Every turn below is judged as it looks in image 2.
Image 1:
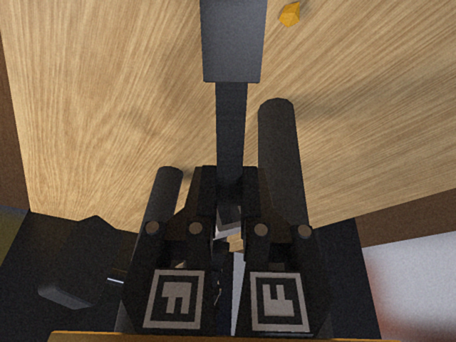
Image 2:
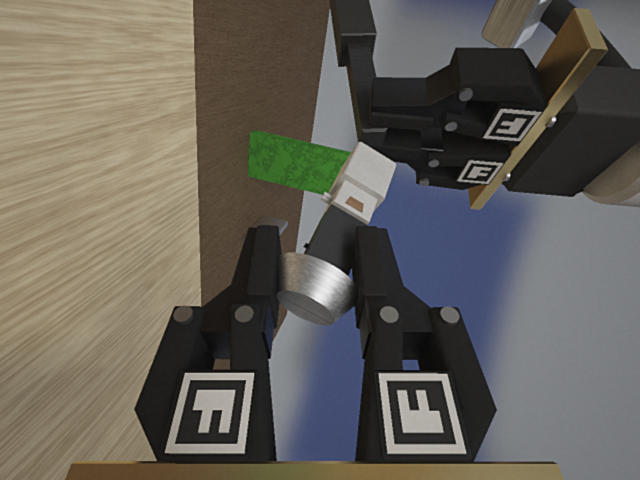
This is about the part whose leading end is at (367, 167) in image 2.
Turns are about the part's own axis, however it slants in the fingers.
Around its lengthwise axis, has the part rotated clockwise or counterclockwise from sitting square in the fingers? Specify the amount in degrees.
Clockwise, 23°
